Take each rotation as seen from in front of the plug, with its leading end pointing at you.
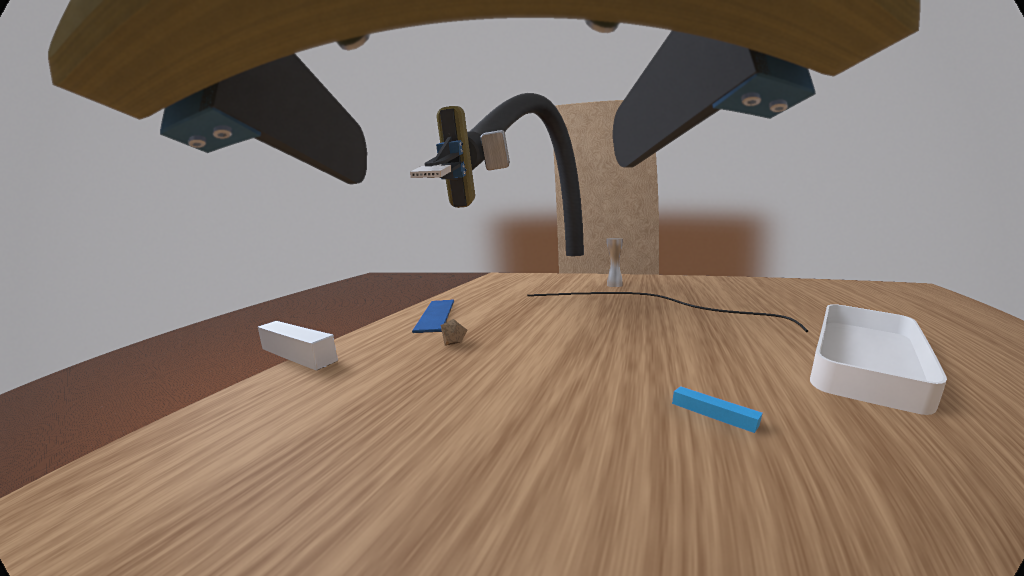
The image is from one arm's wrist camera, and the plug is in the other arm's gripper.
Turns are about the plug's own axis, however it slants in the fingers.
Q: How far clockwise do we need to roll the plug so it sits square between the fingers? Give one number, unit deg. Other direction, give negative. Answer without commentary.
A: -5
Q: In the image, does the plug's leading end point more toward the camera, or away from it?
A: toward
